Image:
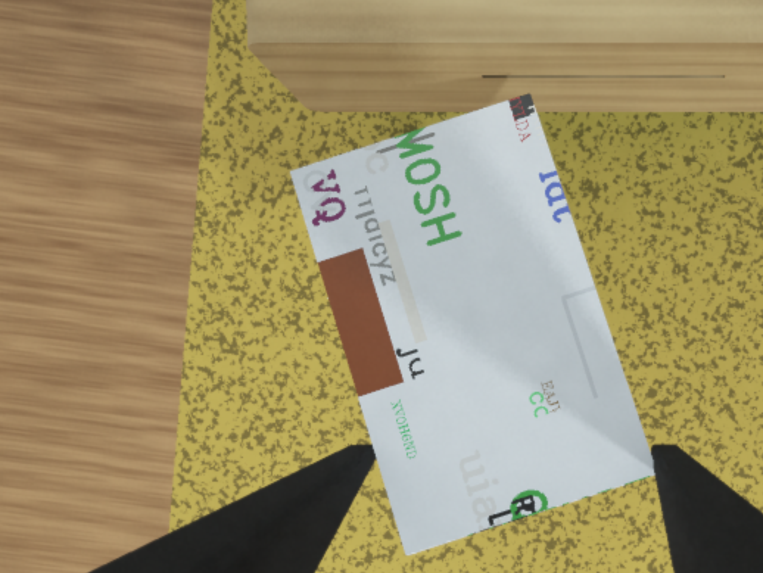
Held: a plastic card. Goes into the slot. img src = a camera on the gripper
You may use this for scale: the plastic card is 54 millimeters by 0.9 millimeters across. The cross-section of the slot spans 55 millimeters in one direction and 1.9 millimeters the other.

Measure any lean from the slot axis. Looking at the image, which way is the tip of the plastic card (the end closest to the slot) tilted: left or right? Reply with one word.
left

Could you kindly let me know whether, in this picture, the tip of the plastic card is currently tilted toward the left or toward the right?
The tip is tilted toward the left.

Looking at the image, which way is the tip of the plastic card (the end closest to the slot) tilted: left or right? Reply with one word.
left

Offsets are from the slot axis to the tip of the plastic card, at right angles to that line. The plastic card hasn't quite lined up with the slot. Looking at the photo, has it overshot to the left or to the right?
It has overshot to the left.

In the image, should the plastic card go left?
No

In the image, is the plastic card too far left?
Yes

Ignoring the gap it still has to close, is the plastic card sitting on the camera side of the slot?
Yes

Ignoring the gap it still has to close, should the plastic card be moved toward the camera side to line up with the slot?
No

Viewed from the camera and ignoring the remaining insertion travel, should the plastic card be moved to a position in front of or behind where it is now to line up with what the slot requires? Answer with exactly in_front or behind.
behind

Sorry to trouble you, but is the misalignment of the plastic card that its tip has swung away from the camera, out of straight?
Yes

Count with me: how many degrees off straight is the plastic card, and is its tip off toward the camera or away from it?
12.4 degrees, away from the camera.
